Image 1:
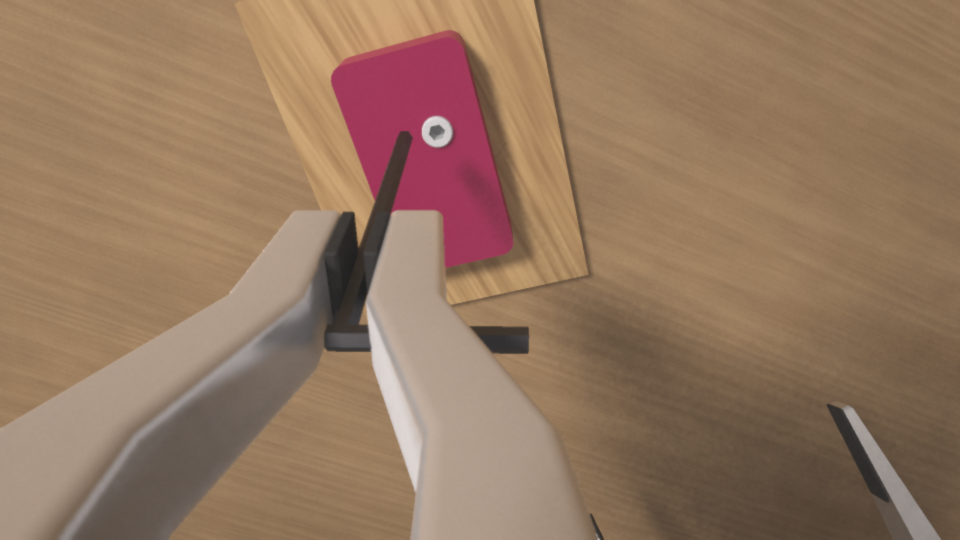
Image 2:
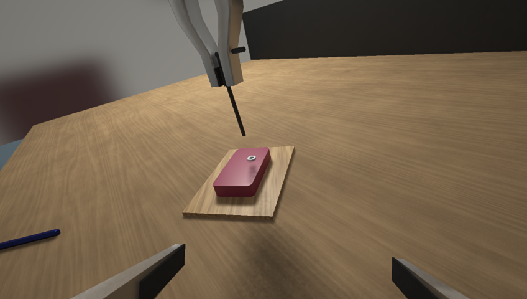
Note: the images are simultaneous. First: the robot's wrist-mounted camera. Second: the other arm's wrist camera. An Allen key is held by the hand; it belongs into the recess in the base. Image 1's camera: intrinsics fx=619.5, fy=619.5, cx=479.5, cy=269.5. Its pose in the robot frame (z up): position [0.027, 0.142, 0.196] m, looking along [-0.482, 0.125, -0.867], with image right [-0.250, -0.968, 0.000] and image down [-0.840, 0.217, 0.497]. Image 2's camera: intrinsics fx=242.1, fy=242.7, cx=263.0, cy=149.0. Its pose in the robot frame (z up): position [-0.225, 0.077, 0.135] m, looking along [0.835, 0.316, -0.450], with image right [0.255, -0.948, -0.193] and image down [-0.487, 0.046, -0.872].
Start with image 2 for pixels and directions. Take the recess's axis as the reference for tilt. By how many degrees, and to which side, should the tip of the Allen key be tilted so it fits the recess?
3° to the left
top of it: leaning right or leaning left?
left
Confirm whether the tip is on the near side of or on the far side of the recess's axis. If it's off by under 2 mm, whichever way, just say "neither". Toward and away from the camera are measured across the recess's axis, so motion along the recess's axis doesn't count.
Far side
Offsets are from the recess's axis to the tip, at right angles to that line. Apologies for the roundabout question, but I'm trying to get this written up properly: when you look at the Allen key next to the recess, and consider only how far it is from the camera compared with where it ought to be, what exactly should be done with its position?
Move it closer to the camera
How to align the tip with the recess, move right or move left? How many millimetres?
Right, 1.7 mm
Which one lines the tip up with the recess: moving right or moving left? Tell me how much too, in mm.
Right, 1.7 mm
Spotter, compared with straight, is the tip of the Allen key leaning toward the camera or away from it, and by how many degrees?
Away from the camera, 2°
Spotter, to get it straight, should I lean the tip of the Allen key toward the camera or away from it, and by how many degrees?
Toward the camera, 2°
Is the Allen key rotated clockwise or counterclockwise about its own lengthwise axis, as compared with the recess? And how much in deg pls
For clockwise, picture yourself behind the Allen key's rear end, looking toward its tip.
Clockwise, 14 degrees
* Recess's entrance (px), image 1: (437, 132)
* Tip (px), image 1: (405, 137)
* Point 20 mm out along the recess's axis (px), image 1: (432, 155)
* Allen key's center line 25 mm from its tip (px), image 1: (391, 178)
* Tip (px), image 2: (244, 135)
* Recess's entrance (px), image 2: (251, 157)
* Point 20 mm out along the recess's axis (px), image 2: (247, 140)
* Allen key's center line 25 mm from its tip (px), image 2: (237, 113)
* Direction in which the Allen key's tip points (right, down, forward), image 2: [0.24, 0.84, 0.49]
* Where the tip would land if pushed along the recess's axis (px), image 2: (248, 154)
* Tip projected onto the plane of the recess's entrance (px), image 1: (413, 113)
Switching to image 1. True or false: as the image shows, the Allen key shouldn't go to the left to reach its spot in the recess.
True
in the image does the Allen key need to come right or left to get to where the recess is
right
